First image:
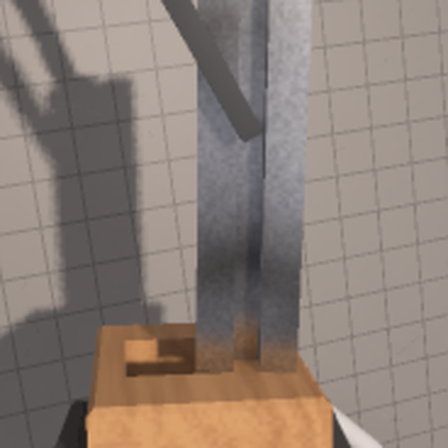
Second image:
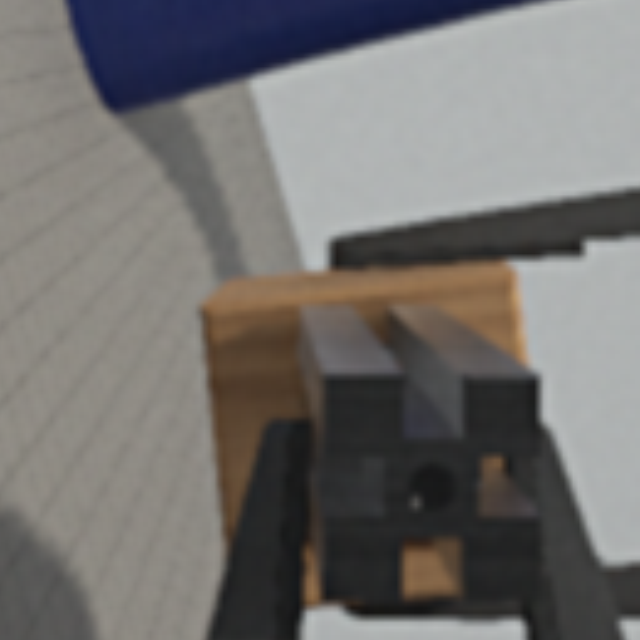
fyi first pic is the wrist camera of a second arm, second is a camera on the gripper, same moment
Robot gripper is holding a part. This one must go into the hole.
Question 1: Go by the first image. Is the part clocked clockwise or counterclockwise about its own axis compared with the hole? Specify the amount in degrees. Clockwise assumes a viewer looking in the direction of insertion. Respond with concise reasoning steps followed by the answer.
Across its tip, its midline runs from x=197, y=349 to x=291, y=351
Matched to the hole, that would run from x=197, y=351 to x=290, y=348
So it's rolled about 7° clockwise
=> clockwise, 7°
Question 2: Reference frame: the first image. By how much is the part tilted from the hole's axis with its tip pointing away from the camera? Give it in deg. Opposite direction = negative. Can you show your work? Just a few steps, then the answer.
If it were straight, the part would be seen about 69° from end-on
It's seen about 65° from end-on
Its rear end leans 69 - 65 = 4° toward the camera, so its tip points away from the camera
=> +4
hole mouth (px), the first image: x=172, y=355
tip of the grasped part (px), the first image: x=244, y=350
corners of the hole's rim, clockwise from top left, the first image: x=125, y=340, x=214, y=337, x=226, y=372, x=125, y=376
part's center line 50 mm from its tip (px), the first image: x=249, y=113
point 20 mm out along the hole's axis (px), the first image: x=170, y=264
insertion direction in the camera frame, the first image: [0.02, 0.98, 0.18]
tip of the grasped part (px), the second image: x=368, y=376
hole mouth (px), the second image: x=371, y=483
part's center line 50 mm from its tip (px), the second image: x=403, y=437
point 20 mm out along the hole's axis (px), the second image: x=372, y=517
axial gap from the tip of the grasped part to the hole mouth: 1.0 mm
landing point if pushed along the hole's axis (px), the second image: x=368, y=374
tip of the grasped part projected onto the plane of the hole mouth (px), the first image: x=244, y=354
